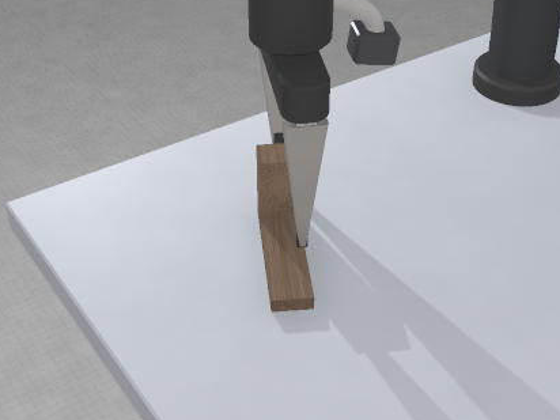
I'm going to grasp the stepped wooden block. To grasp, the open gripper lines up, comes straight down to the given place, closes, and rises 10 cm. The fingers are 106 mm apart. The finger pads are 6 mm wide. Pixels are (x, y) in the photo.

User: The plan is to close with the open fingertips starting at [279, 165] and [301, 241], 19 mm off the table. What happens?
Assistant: It's held firmly, and lifts cleanly.
